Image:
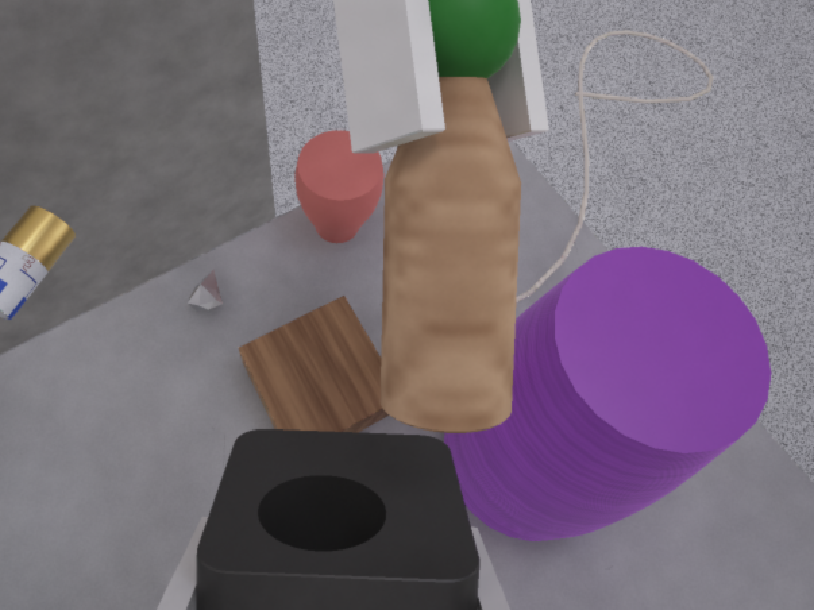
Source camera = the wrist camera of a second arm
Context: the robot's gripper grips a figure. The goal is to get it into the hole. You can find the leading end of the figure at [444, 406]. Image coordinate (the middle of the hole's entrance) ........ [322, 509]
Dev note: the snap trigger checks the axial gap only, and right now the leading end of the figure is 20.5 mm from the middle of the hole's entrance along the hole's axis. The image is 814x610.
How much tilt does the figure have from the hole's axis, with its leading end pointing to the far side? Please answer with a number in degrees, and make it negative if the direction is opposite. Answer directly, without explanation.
-2

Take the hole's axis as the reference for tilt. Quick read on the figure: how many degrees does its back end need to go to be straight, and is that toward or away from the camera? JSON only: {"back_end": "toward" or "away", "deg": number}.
{"back_end": "toward", "deg": 2}
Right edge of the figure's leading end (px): [507, 408]
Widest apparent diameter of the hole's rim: 128 px
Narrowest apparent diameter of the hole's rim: 75 px
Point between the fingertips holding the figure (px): [451, 142]
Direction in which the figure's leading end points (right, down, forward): [-0.01, 0.99, 0.11]
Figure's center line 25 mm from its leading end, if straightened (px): [454, 248]
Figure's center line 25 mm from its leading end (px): [450, 246]
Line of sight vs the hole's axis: 57°
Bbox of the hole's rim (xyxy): [257, 475, 386, 551]

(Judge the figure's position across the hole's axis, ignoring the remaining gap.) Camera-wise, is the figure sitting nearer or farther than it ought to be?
nearer
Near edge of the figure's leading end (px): [449, 433]
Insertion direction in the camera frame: [-0.04, 0.99, 0.15]

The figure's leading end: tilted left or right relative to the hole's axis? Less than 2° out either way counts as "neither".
neither
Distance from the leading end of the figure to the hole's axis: 19 mm
